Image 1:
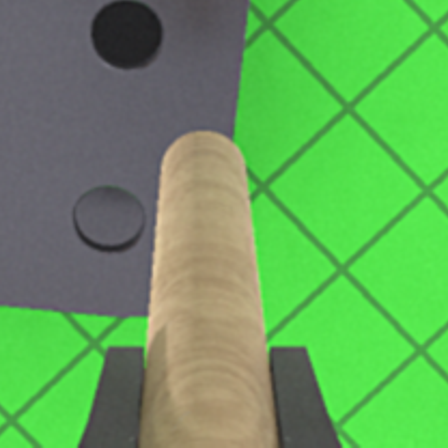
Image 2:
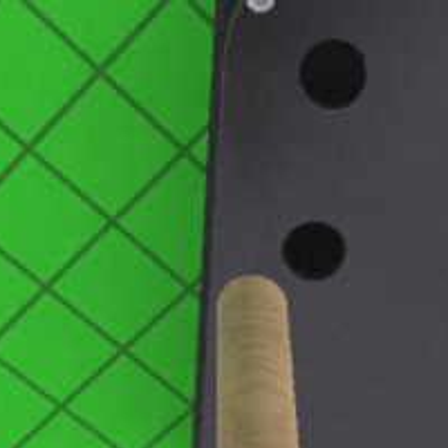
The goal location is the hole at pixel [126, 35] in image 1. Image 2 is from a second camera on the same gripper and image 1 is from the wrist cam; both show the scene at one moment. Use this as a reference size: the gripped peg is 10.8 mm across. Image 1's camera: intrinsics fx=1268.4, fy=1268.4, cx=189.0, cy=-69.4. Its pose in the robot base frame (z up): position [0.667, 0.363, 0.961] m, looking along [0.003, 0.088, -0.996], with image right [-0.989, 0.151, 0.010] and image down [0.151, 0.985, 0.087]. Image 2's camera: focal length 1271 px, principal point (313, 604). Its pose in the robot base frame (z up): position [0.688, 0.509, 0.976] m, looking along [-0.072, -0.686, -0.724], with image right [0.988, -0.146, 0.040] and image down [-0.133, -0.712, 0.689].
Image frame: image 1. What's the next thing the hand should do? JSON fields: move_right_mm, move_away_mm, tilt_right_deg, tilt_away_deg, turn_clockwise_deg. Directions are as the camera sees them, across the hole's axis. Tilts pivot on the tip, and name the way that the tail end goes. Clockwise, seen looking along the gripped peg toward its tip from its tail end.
{"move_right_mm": -12.1, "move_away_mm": -6.6, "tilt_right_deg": 0, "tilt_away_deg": 3, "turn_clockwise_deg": 0}
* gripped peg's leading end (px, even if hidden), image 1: (203, 167)
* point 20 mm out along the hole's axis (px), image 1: (119, 73)
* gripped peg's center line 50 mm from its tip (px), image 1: (206, 347)
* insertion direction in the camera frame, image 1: [0.00, -0.19, 0.98]
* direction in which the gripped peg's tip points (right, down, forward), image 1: [0.01, -0.14, 0.99]
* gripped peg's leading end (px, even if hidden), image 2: (251, 302)
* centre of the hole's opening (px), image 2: (314, 252)
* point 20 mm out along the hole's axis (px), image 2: (320, 299)
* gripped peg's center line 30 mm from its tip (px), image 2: (256, 405)
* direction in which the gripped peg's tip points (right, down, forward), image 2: [-0.06, -0.65, 0.76]
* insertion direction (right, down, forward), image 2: [-0.05, -0.61, 0.79]
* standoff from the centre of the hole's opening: 37 mm
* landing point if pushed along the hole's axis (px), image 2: (249, 214)
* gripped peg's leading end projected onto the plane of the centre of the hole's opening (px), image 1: (200, 81)
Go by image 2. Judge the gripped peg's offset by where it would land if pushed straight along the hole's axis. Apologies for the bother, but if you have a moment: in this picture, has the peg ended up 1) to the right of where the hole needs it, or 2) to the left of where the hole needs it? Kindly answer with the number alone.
2
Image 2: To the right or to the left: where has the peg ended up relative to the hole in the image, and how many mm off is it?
To the left, 11 mm
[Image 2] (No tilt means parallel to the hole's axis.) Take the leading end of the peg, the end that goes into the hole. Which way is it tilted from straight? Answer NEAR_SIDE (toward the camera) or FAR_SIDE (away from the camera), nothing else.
NEAR_SIDE
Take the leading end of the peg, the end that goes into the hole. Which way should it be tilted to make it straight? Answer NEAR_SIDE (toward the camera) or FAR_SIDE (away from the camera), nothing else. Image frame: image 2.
FAR_SIDE
